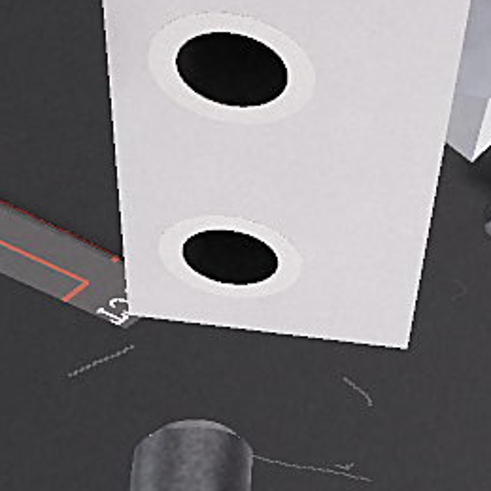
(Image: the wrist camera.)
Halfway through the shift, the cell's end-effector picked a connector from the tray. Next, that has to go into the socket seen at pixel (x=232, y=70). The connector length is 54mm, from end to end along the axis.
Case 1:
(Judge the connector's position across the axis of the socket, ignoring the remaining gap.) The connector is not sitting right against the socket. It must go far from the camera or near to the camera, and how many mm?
Near to the camera, by 15 mm.

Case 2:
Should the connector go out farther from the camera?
No

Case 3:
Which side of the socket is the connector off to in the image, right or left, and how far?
Right, 5 mm

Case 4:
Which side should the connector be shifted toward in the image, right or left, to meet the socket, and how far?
Left, 5 mm

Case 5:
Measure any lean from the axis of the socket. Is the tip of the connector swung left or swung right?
It's swung left.

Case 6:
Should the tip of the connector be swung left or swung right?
It should be swung right.
